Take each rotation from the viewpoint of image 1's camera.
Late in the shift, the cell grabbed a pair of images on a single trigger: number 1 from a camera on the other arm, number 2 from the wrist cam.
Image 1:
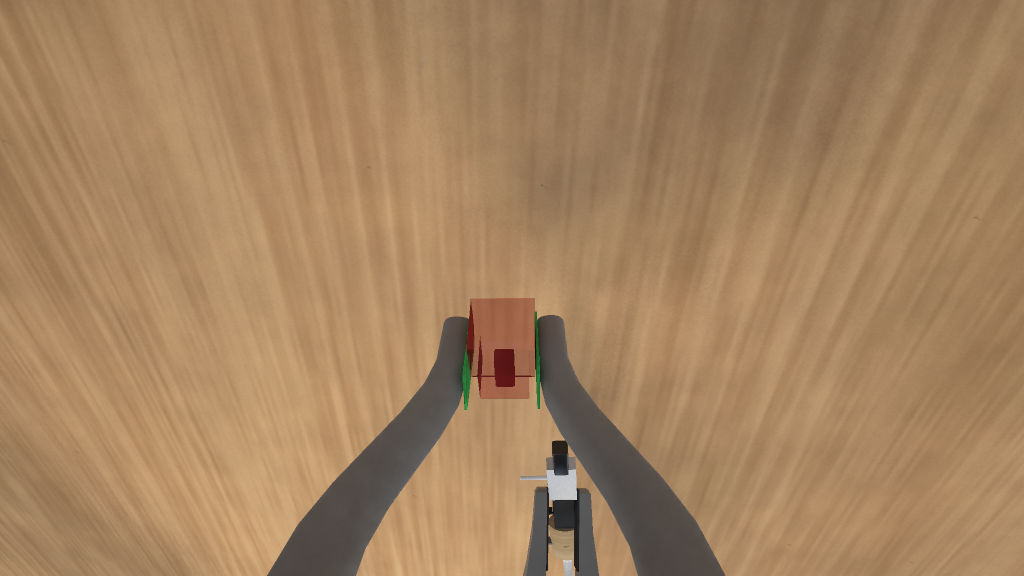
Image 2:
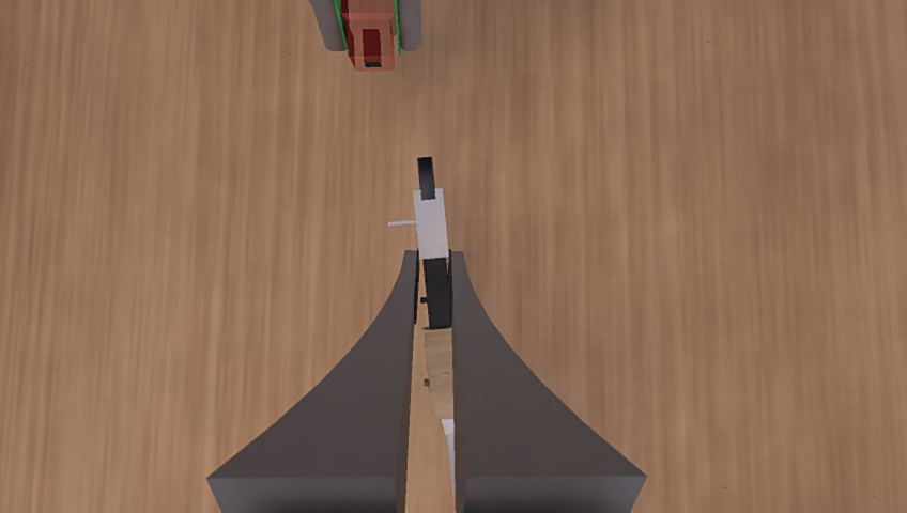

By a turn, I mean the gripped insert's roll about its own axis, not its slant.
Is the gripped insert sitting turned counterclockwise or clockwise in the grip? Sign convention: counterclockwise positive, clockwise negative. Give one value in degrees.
0
